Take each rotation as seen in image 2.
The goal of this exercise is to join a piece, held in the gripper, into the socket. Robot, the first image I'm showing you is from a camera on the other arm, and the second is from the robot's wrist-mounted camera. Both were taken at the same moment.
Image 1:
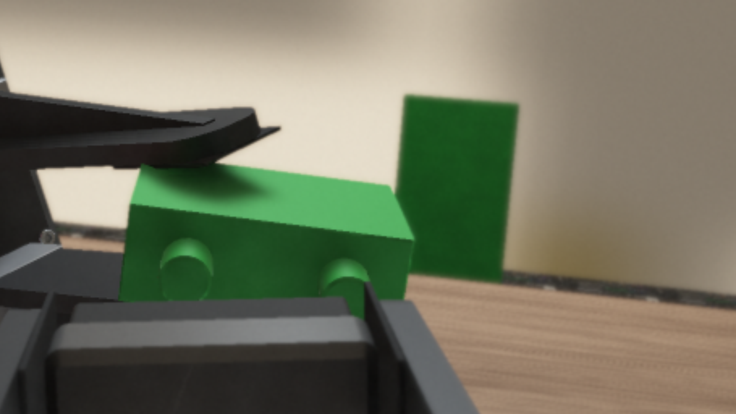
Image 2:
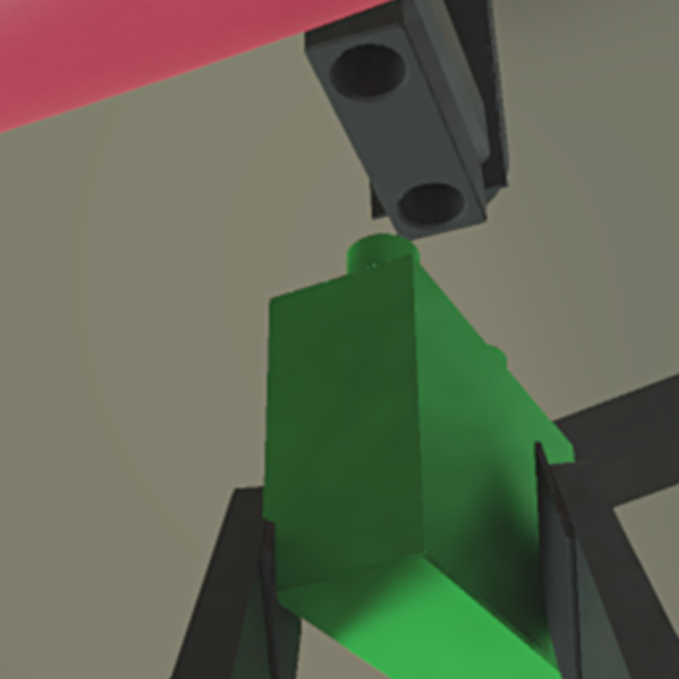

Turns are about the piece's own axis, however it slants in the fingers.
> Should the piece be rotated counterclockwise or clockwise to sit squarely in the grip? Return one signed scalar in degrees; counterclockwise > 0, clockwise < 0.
-24
